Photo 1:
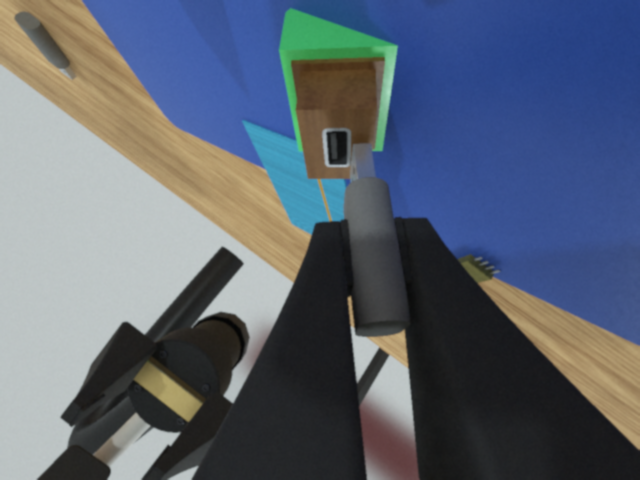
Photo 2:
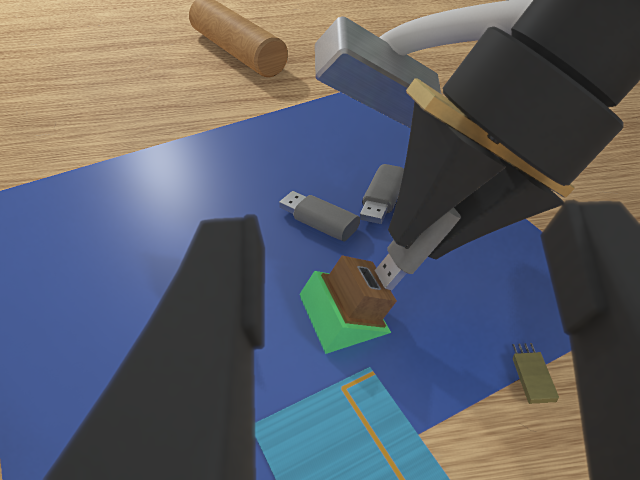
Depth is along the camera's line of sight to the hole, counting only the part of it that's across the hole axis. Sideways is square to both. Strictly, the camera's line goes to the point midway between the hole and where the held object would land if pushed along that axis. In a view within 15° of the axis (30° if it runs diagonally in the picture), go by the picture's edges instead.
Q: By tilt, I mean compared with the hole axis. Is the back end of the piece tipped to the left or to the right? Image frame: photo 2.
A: right

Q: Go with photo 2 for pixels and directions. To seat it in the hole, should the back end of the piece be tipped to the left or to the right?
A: left

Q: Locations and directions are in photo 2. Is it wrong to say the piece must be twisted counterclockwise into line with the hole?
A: No

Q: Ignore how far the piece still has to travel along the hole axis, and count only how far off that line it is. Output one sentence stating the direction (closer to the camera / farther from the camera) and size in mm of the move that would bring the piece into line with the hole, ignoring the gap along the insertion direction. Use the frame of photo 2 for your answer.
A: Move it 3 mm closer to the camera.

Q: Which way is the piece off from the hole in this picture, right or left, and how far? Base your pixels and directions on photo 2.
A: Right, 6 mm

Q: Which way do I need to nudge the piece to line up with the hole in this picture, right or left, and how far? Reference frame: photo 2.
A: Left, 6 mm

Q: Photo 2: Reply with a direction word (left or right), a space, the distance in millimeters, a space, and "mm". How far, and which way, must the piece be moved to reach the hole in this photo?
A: left 6 mm

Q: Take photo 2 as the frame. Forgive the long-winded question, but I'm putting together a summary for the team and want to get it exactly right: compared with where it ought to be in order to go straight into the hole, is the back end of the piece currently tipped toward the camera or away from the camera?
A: Away

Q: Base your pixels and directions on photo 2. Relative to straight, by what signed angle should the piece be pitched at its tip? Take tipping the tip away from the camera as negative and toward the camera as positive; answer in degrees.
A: -4°
